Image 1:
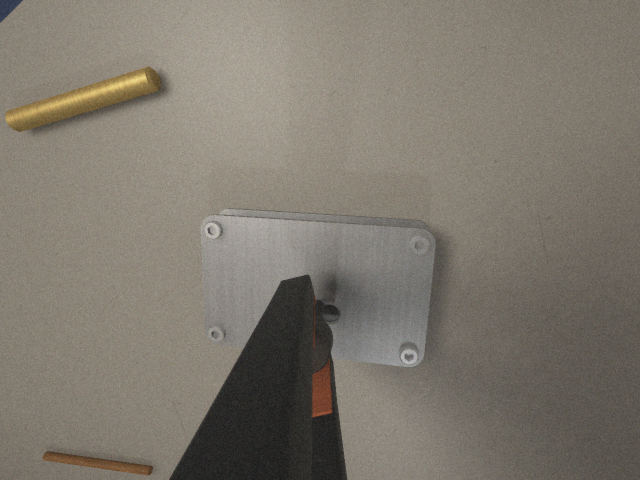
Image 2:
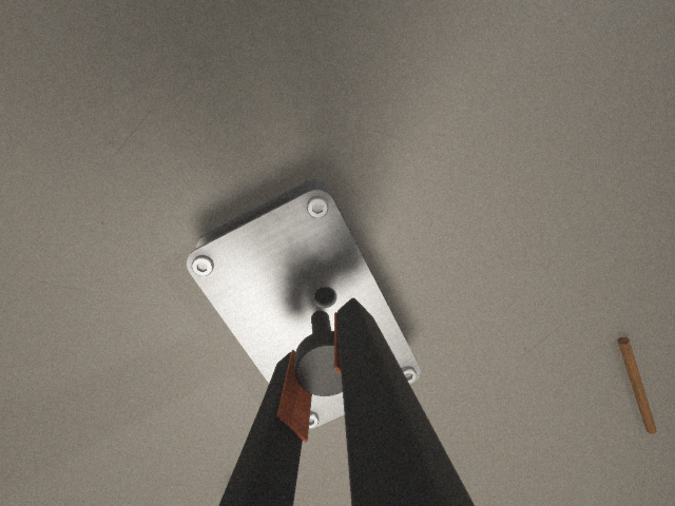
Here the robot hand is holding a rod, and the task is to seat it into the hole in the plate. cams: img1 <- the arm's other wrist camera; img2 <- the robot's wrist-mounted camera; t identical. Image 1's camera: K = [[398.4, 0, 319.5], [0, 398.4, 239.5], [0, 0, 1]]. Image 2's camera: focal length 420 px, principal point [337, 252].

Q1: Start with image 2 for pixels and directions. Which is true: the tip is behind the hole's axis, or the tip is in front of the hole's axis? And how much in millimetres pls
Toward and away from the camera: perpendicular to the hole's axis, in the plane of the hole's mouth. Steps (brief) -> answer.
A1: Image 2: tip at [320, 317], hole at [324, 297]
Image 1: tip at [317, 306], hole at [329, 314]
Let g be the gap along the axis, d the offset away from image 2's camera, and s the offset to the right in image 2
s ≈ -2.5 mm
In image 2 it looks 6.6 mm out along the axis: 0.47 g + 0.88 d + 0.02 s = 6.6
In image 1 it looks -5.1 mm across the axis (right is positive): -1.0 d - 0.1 s = -5.1
Solving: g = 4.1 mm, d = 5.4 mm
So: Behind, 5.4 mm

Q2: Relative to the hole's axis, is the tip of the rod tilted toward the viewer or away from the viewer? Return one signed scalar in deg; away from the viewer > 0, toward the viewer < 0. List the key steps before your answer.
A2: If it were straight, the rod would be seen about 31° from end-on
It's seen about 30° from end-on
Its rear end leans 31 - 30 = 1° toward the viewer, so its tip points away from the viewer
So: 1

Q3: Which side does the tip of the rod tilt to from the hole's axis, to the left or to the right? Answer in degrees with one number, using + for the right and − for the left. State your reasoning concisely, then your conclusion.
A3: Tip at [320, 317]
30 mm back along its center line: [327, 371]
If it were straight, that would be at [325, 372]
The difference has a component of 1.7 px to the right
At about 3.6 px/mm, that's 1.7 / 3.6 = 0.5 mm
Its rear end leans asin(0.5 / 30) = 1° that way, so its tip points to the left
So: -1
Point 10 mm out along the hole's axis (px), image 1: [325, 325]
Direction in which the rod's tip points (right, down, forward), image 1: [0.16, -0.25, 0.95]
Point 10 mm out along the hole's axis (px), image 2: [326, 311]
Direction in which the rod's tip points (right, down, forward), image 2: [-0.11, -0.36, 0.93]
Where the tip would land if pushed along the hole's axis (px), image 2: [319, 311]
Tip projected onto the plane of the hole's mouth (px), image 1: [319, 302]
